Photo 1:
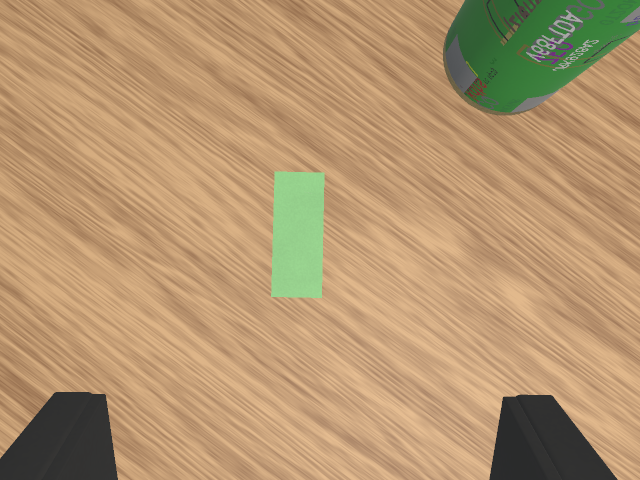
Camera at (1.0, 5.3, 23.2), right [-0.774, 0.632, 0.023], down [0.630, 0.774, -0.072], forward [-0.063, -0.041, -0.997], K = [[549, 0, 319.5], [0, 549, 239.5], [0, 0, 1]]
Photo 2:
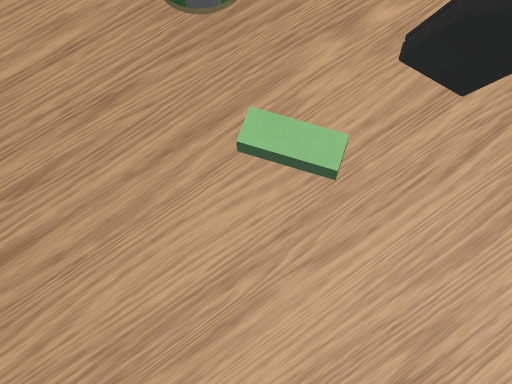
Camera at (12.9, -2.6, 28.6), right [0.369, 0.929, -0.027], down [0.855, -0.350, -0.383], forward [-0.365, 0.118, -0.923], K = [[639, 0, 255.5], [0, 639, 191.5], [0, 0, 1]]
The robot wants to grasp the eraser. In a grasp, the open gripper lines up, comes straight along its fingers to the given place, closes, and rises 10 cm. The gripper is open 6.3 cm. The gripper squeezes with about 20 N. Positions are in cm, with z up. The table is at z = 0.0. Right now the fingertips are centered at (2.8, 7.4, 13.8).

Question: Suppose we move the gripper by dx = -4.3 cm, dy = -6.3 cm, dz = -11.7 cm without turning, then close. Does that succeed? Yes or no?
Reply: No
